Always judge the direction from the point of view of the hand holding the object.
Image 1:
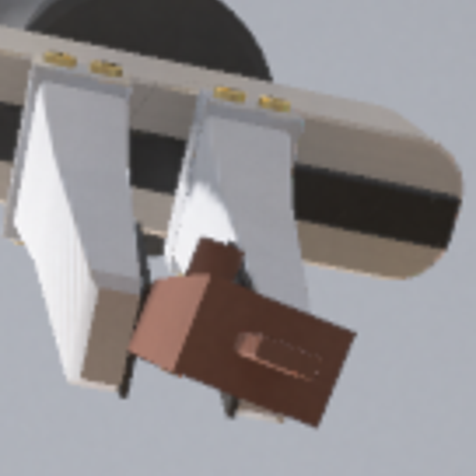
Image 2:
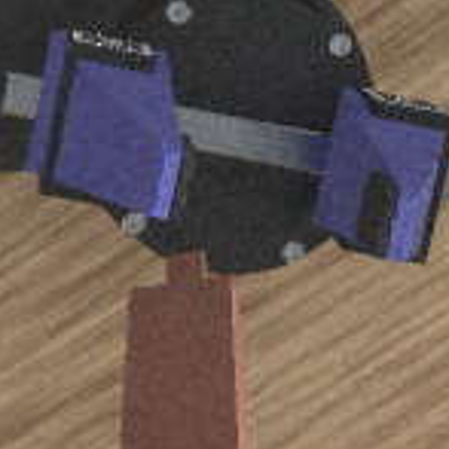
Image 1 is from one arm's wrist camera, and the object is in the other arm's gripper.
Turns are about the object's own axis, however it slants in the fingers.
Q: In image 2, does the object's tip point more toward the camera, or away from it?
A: Away

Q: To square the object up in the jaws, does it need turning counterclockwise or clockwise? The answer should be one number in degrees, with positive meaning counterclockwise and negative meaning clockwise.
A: -10
